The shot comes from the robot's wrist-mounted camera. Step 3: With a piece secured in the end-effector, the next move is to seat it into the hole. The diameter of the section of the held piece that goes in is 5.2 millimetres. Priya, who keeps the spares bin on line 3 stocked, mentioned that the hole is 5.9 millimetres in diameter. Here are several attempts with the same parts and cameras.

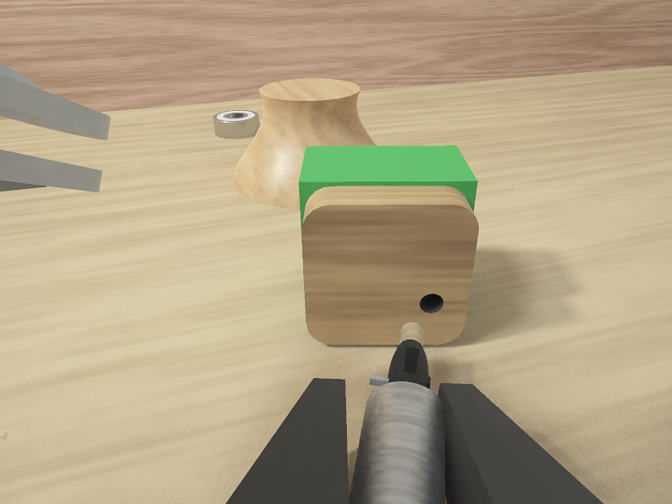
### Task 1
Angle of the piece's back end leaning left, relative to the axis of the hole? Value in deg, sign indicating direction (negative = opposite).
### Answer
10
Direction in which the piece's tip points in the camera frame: [0.18, -0.51, 0.84]

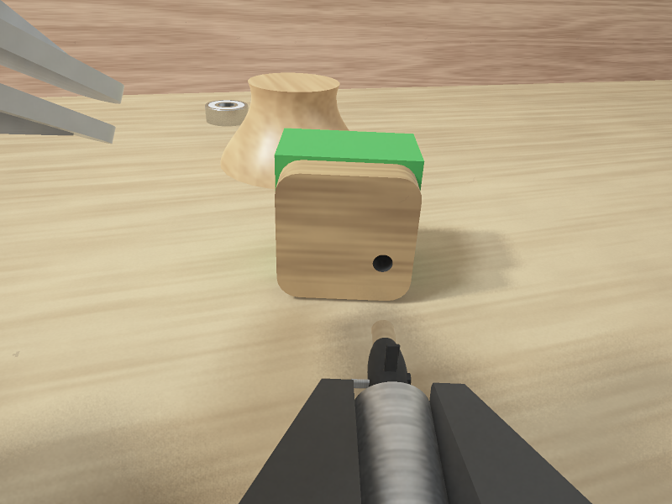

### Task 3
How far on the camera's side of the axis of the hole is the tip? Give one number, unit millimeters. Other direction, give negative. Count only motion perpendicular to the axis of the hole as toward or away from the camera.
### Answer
3.7
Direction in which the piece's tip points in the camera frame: [0.01, -0.52, 0.85]

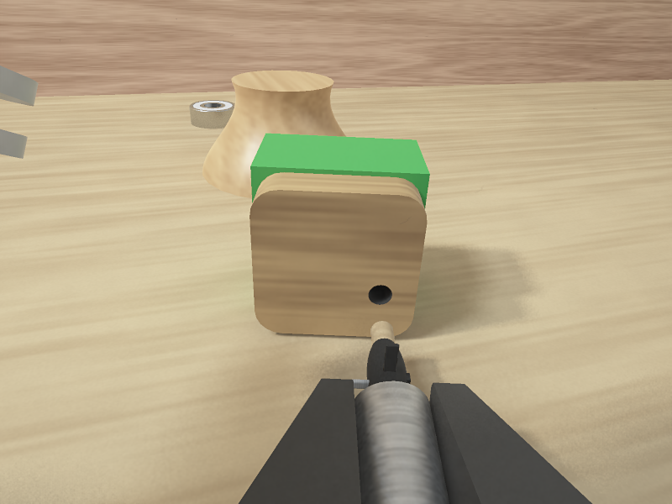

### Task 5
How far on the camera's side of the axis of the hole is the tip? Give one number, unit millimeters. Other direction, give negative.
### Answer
-2.4

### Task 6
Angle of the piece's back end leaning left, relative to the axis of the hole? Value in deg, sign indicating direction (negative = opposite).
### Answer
0
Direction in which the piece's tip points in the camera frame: [0.00, -0.51, 0.86]

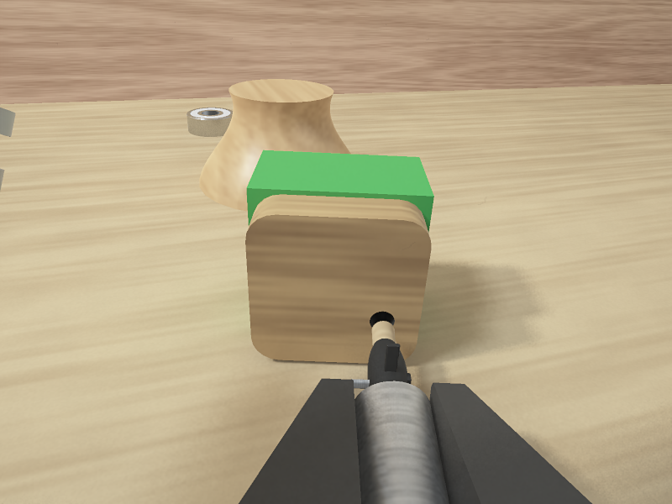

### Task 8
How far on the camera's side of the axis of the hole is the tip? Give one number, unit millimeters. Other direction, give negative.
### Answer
0.0

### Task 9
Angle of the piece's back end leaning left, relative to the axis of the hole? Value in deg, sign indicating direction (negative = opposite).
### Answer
0
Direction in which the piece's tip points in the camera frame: [0.01, -0.51, 0.86]

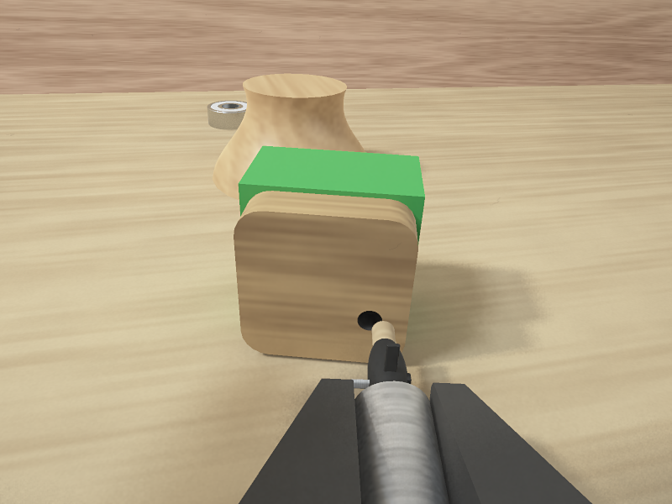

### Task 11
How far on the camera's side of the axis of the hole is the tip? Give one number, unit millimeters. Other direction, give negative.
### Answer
-0.3

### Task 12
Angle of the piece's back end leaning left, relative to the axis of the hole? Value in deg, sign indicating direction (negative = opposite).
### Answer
-4
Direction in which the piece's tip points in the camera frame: [0.01, -0.51, 0.86]

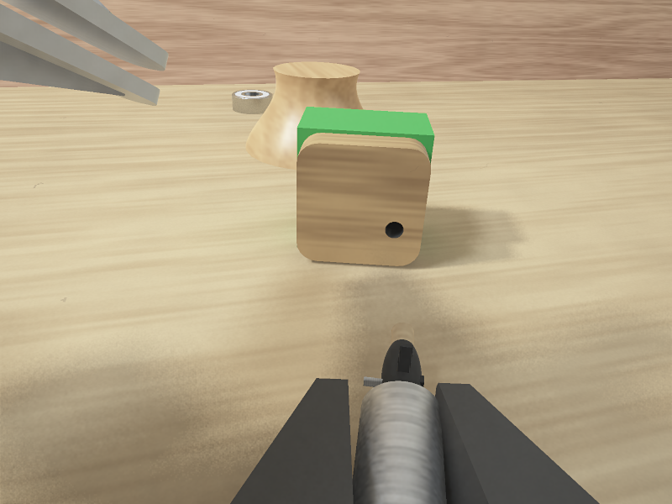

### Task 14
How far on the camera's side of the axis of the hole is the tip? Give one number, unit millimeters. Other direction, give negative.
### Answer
-0.2

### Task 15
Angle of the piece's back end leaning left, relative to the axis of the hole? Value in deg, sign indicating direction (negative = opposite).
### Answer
4
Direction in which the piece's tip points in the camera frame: [0.12, -0.50, 0.86]

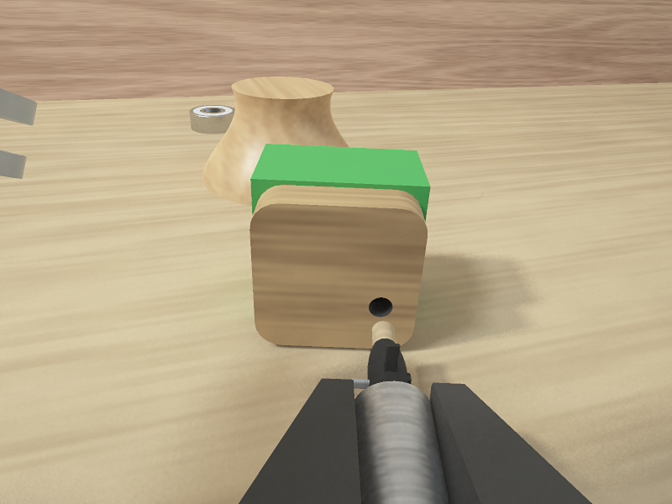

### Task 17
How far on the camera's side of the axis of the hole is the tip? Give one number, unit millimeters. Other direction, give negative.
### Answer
0.0

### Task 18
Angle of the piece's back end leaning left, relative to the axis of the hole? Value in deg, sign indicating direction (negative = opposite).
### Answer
0
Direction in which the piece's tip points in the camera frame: [0.01, -0.51, 0.86]

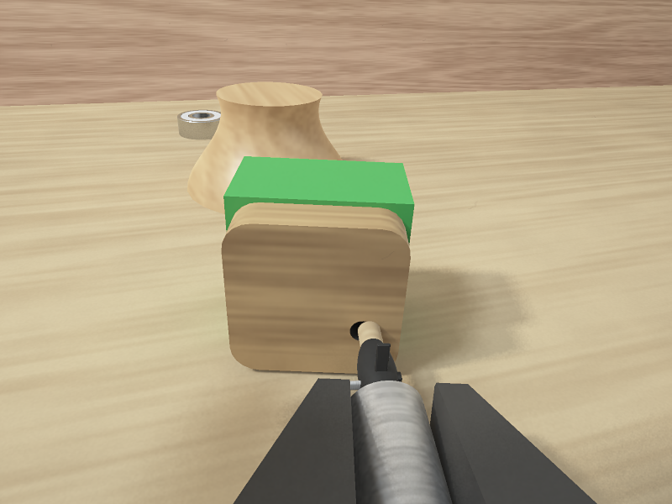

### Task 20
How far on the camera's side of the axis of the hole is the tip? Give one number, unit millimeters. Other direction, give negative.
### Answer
0.6

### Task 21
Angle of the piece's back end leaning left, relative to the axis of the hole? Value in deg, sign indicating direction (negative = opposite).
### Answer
-5
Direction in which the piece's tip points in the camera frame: [-0.07, -0.50, 0.86]
